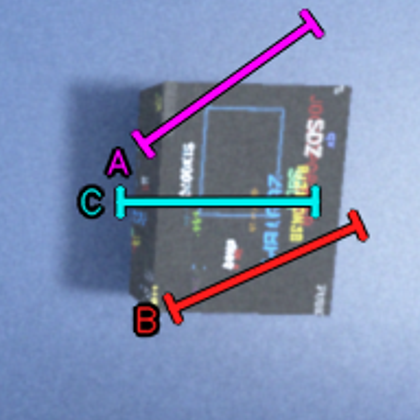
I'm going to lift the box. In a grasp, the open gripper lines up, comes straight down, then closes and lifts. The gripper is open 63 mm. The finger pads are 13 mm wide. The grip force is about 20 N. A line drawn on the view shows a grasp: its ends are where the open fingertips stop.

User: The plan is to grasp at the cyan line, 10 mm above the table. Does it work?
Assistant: Yes
